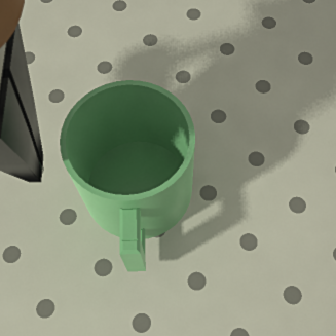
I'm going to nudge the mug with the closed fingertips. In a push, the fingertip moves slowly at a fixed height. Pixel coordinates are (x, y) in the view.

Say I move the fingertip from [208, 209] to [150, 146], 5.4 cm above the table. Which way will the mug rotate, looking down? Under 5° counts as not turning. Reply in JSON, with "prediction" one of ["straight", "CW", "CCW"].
{"prediction": "CCW"}
